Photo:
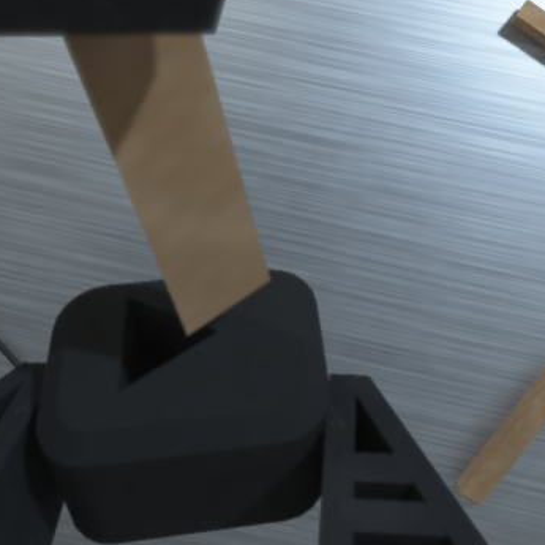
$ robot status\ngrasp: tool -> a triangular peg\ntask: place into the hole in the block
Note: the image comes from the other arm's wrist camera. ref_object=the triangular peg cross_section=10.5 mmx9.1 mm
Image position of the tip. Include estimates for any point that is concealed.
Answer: [217, 292]

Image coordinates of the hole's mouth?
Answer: [155, 338]

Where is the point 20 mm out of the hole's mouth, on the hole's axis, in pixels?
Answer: [130, 218]

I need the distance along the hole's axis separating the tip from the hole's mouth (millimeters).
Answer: 7.5 mm

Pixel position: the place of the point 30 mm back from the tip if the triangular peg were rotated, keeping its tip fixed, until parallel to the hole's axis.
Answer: [192, 72]

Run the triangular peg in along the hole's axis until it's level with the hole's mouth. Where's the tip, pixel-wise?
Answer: [221, 333]

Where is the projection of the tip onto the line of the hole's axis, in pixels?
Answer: [146, 297]

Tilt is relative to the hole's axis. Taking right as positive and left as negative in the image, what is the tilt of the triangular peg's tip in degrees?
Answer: 8°

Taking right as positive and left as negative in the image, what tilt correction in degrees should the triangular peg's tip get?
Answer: -8°

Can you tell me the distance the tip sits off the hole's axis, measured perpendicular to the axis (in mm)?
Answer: 7.7 mm
